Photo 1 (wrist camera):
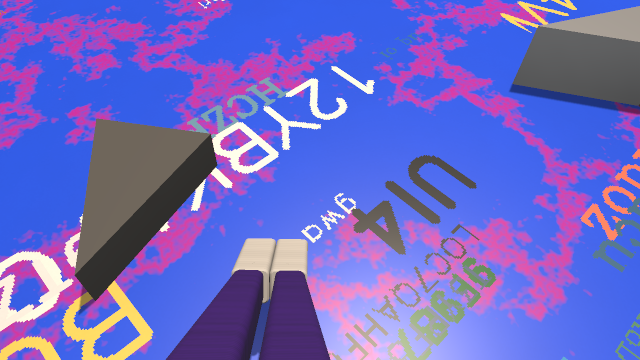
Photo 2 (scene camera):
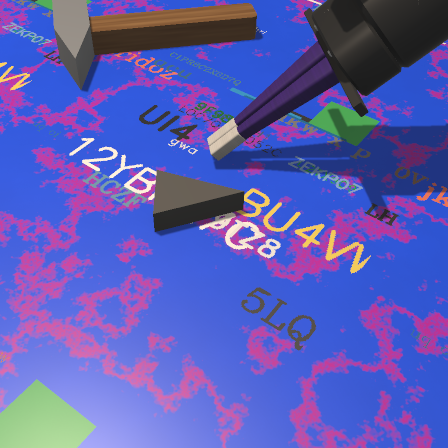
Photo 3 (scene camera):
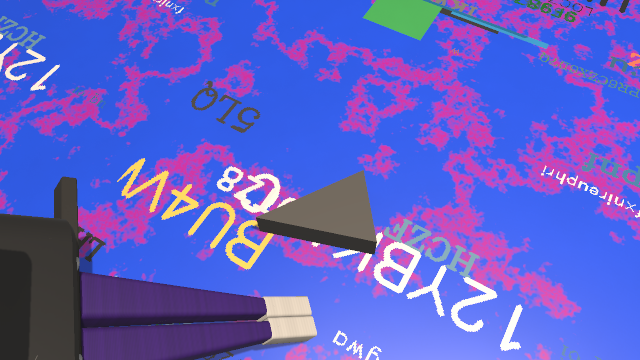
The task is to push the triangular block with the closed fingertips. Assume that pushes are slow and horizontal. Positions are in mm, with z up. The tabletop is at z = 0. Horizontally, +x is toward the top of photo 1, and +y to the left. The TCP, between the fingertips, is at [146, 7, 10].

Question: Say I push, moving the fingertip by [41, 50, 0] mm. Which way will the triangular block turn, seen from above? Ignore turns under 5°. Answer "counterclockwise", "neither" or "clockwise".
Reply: counterclockwise
